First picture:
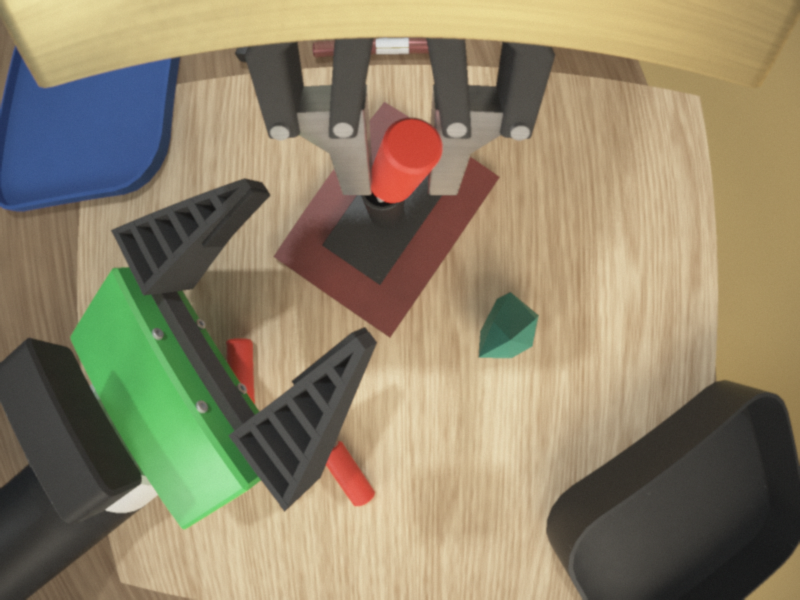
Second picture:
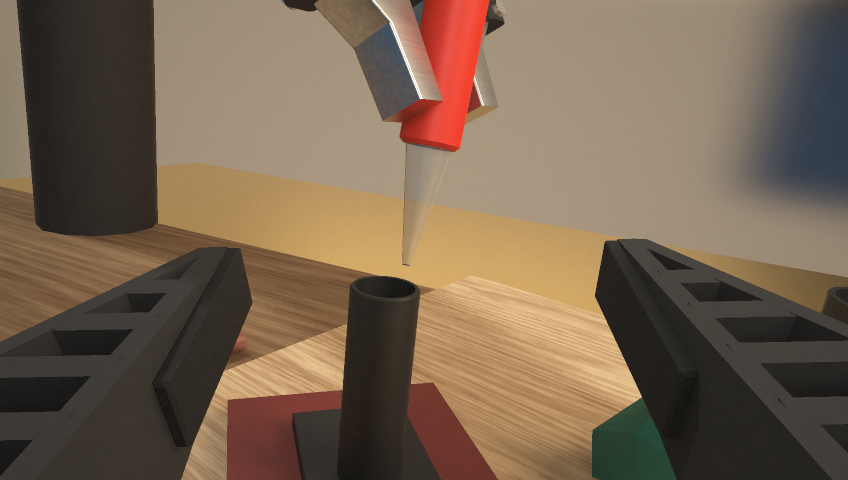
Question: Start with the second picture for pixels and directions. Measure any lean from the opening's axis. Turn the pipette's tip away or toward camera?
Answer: away

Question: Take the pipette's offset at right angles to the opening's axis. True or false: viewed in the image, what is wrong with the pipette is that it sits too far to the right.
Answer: True

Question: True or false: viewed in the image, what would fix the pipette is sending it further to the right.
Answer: False

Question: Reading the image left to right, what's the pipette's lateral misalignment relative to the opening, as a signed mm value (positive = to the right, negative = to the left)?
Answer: +4.4 mm

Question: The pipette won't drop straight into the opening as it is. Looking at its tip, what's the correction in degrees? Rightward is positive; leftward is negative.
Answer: +5.3°

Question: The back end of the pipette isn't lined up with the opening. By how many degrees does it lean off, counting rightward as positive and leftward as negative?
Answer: +5.3°

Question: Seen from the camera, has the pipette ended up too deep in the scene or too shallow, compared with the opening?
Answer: Too shallow
